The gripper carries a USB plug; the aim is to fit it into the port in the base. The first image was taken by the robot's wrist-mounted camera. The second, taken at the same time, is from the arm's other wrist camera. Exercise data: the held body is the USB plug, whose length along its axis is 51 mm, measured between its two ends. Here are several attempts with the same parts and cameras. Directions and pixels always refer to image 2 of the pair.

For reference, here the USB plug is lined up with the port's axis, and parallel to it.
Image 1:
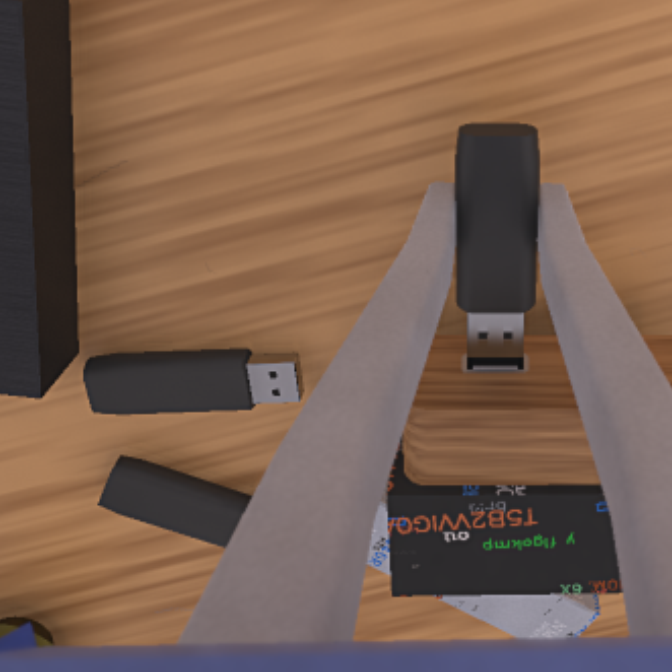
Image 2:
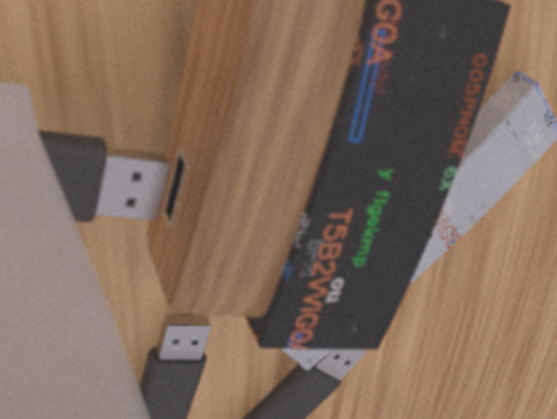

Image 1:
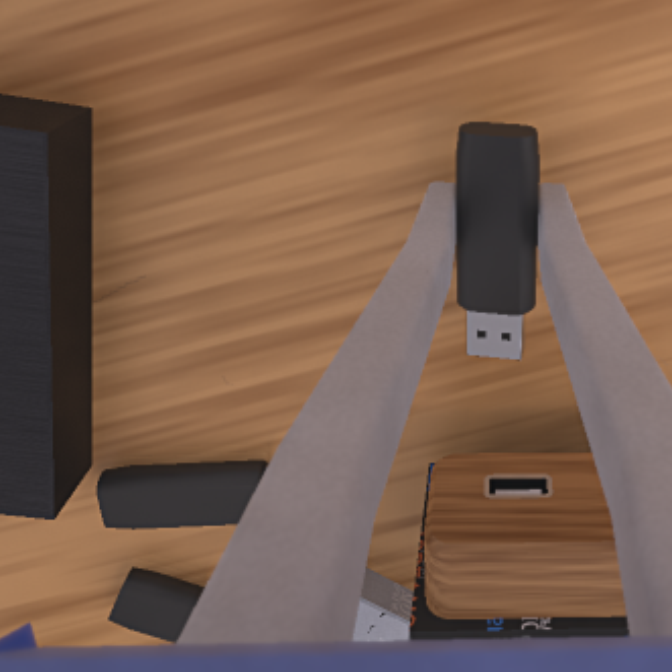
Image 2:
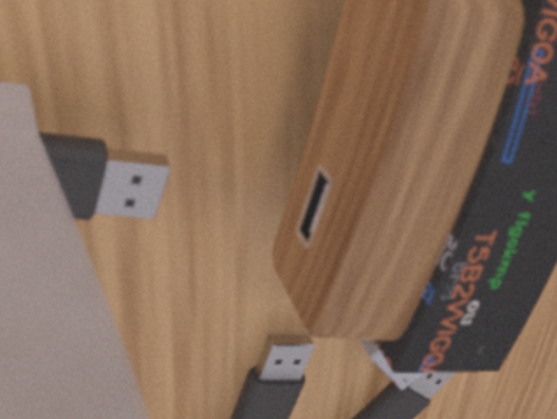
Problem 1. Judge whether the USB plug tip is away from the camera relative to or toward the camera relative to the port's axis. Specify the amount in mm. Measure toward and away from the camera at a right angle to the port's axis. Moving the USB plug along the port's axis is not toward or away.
12.3 mm away
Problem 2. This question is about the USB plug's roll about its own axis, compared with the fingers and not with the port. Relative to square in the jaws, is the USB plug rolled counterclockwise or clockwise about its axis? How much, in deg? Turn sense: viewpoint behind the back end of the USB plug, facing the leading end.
9.7° clockwise
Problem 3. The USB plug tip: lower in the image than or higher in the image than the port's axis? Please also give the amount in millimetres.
0.3 mm higher
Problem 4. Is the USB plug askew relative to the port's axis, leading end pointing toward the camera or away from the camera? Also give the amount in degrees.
2.1° away
